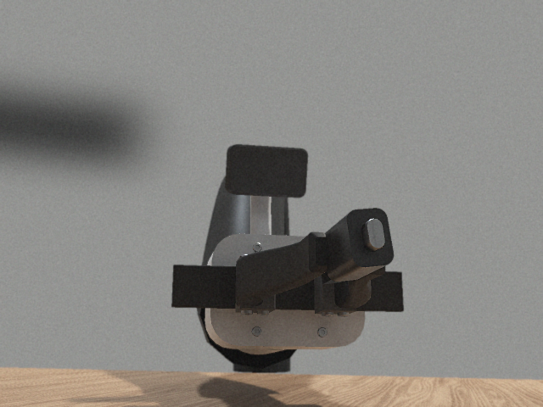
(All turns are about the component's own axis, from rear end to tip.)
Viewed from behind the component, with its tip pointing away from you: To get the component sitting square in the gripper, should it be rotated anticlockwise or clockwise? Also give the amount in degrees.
7° anticlockwise
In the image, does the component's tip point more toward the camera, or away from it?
Toward
